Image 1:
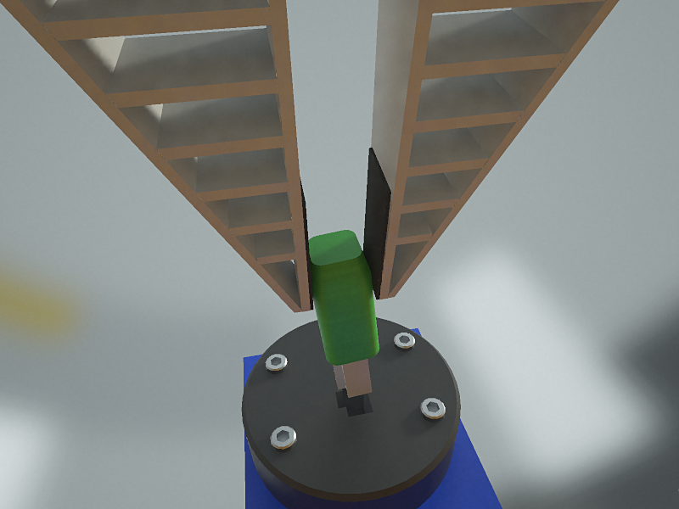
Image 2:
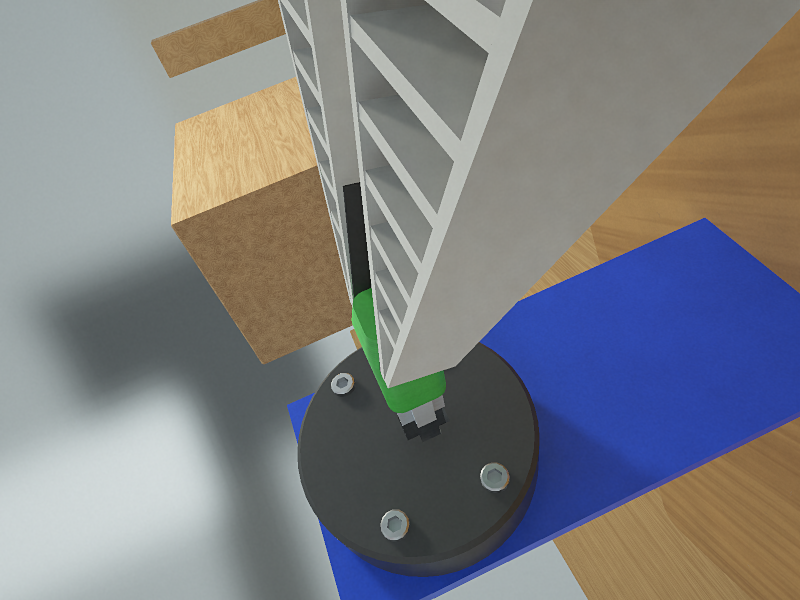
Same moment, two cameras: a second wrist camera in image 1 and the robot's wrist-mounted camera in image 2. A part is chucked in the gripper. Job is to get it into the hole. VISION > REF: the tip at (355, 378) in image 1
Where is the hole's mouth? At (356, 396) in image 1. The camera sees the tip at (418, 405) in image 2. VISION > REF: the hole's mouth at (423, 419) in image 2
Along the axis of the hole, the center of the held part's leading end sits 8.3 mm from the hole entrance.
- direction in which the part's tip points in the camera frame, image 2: [0.15, 0.54, 0.82]
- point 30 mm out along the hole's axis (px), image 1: (354, 322)
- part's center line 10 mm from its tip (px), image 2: (413, 389)
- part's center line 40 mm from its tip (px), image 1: (337, 268)
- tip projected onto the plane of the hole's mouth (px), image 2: (423, 419)
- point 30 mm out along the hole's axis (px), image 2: (402, 360)
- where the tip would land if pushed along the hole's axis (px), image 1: (356, 396)
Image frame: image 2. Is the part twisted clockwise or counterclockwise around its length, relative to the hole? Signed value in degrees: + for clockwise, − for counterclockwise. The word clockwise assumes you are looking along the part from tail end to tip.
0
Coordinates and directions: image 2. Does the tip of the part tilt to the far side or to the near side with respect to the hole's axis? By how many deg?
far side, 5°
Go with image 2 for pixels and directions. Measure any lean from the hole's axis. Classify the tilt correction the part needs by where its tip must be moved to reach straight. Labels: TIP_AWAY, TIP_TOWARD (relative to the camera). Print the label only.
TIP_TOWARD
